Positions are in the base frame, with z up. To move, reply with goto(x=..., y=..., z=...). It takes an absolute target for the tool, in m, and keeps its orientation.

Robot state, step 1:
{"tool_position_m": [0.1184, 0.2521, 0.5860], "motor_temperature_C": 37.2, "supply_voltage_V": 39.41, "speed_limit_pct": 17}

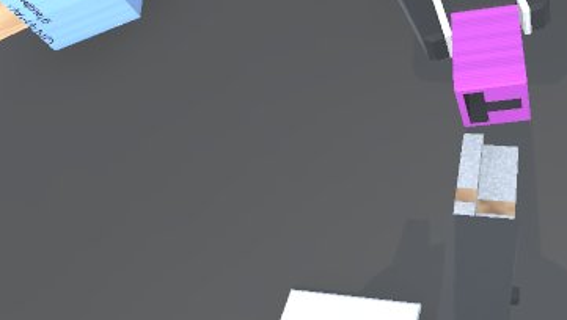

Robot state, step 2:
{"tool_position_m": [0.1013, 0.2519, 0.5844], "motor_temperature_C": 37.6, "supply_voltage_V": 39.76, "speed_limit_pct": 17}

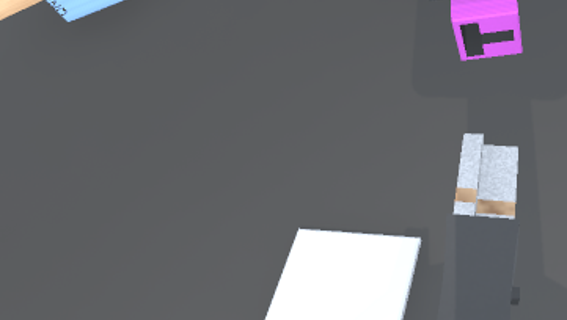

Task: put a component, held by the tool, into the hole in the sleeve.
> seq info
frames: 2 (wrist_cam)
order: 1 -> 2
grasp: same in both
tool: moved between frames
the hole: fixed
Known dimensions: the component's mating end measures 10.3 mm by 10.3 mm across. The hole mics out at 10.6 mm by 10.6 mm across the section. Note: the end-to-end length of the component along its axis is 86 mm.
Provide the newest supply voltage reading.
39.76 V
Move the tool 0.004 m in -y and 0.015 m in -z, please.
goto(x=0.1013, y=0.2479, z=0.5694)
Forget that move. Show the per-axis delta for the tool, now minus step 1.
[-0.0171, -0.0002, -0.0016]
